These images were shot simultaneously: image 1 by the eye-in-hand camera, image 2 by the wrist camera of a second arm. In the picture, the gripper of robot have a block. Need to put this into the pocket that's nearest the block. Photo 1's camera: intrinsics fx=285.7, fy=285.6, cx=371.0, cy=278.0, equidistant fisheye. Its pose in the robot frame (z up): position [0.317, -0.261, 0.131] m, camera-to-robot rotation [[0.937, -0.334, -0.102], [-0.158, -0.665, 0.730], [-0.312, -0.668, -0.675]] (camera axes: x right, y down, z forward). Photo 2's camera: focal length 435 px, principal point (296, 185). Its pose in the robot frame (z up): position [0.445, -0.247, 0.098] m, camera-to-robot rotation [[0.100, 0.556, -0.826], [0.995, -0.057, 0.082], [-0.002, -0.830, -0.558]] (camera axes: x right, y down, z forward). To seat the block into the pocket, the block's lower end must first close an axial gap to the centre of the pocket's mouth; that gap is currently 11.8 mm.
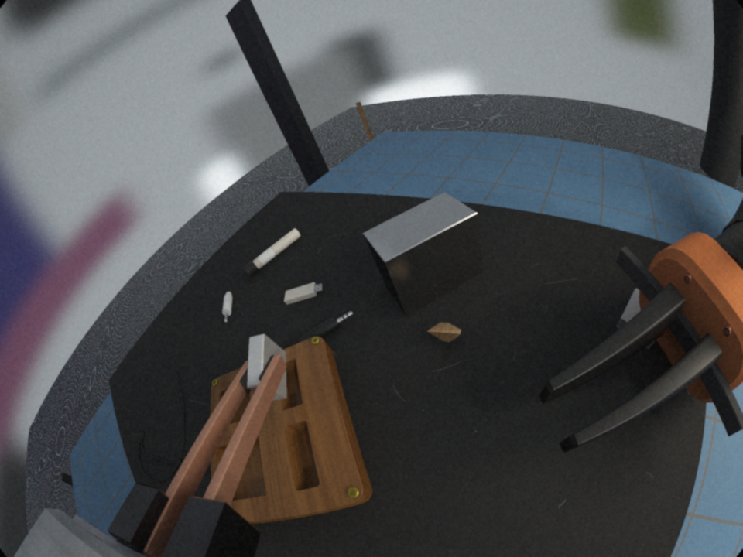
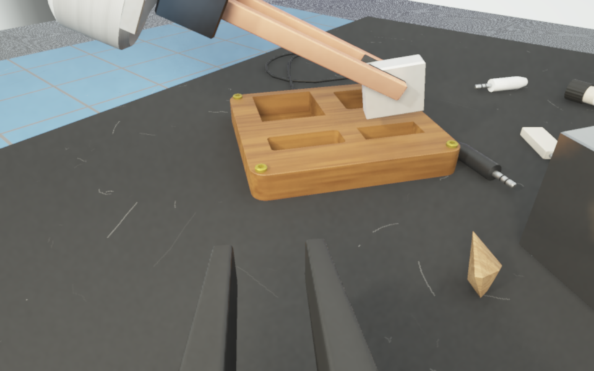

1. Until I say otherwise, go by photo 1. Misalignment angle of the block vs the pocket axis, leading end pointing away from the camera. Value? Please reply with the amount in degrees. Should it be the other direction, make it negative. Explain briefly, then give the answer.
Leading end at (279, 376)
20 mm back along its center line: (263, 365)
If it were straight, that would be at (261, 361)
The difference has a component of 3.8 px nearer to the camera
At about 1.16 px/mm, that's 3.8 / 1.16 = 3.3 mm
Its back end leans asin(3.3 / 20) = 9° that way, so its leading end points further from the camera
Final answer: 9
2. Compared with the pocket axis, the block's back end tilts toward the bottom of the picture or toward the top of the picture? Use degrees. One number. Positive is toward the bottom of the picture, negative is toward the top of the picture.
3
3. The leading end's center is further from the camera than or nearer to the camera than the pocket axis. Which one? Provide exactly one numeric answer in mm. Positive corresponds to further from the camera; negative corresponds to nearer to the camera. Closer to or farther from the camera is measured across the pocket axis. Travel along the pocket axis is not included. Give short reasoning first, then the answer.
Photo 1: leading end at (279, 376), pocket at (289, 383)
Photo 2: leading end at (392, 111), pocket at (390, 130)
Let g be the gap along the axis, d the offset away from photo 1's camera, and s the offset downward in photo 1
s ≈ 0.0 mm
In photo 1 it looks 7.7 mm out along the axis: 0.66 g + 0.75 d = 7.7
In photo 2 it looks 10.6 mm out along the axis: 0.9 g + 0.4 d + 0.19 s = 10.6
Solving: g = 11.8 mm, d = -0.2 mm
Final answer: -0.2
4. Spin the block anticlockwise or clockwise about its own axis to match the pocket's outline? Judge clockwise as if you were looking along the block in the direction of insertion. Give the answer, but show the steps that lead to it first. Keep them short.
Across its leading end, its midline runs from (279, 355) to (280, 398)
Matched to the pocket, that would run from (275, 356) to (283, 397)
So it's rolled about 11° clockwise
Final answer: Anticlockwise
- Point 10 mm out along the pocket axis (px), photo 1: (281, 377)
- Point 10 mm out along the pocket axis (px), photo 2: (392, 114)
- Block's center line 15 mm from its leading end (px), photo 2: (392, 87)
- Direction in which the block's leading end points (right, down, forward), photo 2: [0.15, 0.77, 0.63]
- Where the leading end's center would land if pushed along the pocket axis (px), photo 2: (390, 130)
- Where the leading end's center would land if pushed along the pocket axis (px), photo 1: (289, 383)
